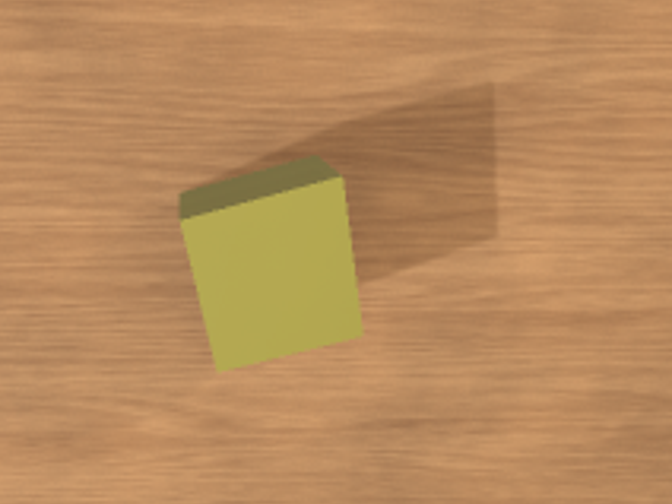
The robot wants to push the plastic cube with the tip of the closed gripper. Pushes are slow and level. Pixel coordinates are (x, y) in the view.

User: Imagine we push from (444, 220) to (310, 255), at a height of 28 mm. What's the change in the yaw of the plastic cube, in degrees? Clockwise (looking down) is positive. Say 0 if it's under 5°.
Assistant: 0
